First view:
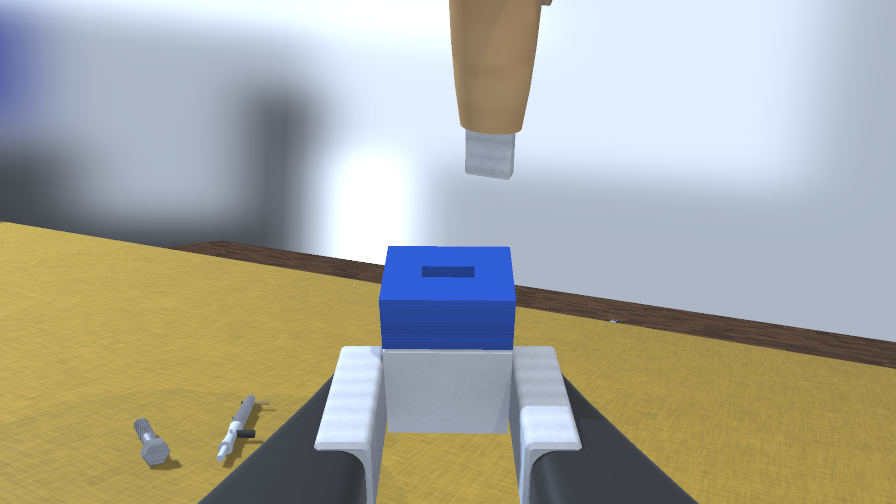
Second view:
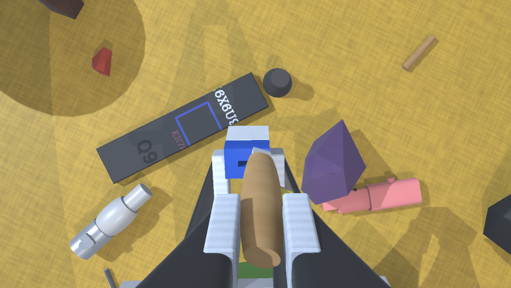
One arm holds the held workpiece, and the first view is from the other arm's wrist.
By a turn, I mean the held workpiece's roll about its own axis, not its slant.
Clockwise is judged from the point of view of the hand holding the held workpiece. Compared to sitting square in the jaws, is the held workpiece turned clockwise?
Yes
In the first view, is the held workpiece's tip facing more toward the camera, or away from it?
Away
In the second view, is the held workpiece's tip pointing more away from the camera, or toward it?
Away
